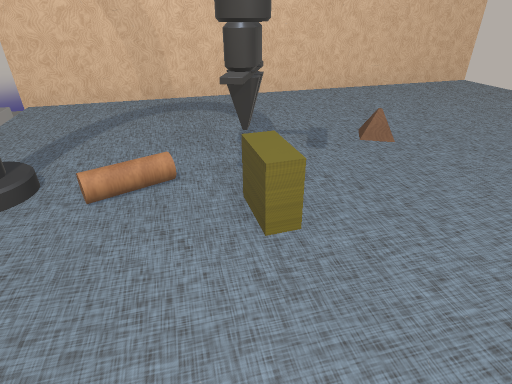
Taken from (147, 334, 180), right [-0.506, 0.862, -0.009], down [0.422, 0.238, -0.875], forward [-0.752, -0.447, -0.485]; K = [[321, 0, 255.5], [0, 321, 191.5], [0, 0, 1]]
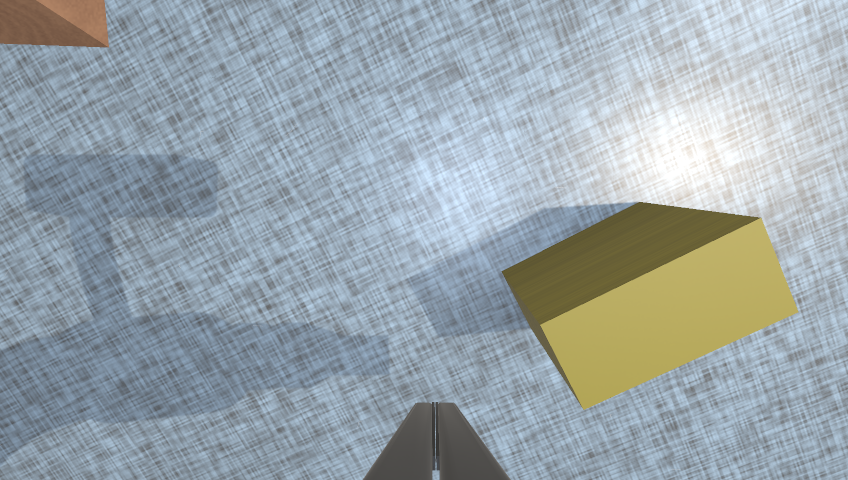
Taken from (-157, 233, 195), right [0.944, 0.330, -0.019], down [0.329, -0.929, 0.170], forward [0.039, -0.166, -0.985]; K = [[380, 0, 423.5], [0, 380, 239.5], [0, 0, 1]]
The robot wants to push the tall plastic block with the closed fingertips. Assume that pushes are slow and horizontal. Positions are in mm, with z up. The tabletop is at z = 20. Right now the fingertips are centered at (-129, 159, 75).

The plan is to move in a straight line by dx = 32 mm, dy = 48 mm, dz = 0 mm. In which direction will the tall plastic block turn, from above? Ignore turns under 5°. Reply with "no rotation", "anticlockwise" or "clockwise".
clockwise
